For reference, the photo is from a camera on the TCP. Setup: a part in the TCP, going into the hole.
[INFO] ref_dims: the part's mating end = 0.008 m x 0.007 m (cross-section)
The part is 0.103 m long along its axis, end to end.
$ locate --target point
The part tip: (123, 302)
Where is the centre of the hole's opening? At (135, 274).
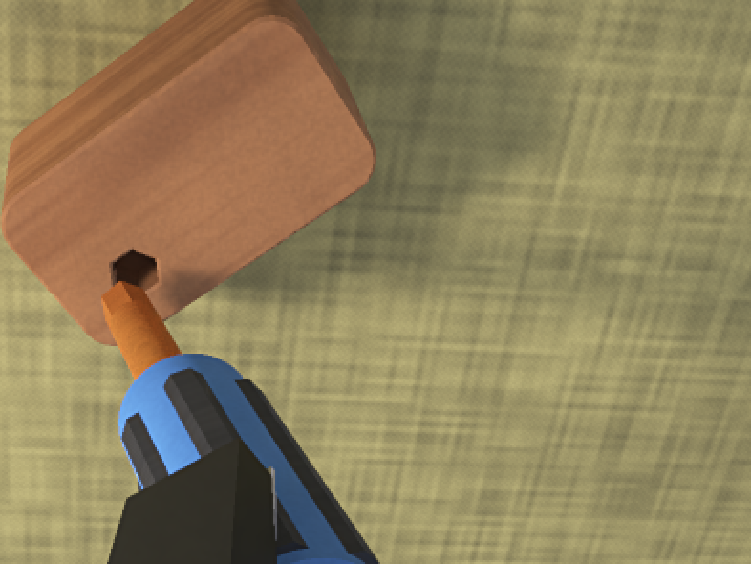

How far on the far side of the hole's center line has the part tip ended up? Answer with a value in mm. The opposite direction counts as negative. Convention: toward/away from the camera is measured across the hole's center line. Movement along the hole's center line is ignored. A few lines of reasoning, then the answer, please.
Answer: Tip at (123, 302), hole at (135, 274)
Gap along the axis ≈ 7.1 mm
Pushed straight in, it lands at (122, 283)
Its miss has a component of 8.7 px farther from the camera
Scale that way ≈ 5.48 px/mm
Offset = 8.7 / 5.48 = 1.6 mm
Answer: 1.6
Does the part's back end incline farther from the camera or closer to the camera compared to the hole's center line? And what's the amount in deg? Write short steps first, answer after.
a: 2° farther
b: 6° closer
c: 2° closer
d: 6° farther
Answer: Tip at (123, 302)
50 mm back along its center line: (194, 432)
If it were straight, that would be at (130, 473)
The difference has a component of 34.8 px closer to the camera
At about 6.21 px/mm, that's 34.8 / 6.21 = 5.6 mm
Its back end leans asin(5.6 / 50) = 6° that way, so its tip points farther from the camera
Answer: b
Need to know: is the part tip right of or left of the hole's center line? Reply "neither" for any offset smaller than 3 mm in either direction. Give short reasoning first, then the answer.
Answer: Tip at (123, 302), hole at (135, 274)
Gap along the axis ≈ 7.1 mm
Pushed straight in, it lands at (122, 283)
Its miss has a component of 13.6 px left
Scale that way ≈ 5.95 px/mm
Offset = 13.6 / 5.95 = 2.3 mm
Answer: neither
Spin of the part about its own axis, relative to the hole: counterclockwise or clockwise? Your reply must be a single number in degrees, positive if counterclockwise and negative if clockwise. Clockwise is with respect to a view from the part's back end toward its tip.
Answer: 0
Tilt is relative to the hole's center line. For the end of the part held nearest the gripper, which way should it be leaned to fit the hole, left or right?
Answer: left
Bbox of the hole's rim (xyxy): [112, 252, 158, 295]
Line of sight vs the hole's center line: 26°
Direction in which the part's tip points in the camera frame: [-0.28, -0.52, 0.80]
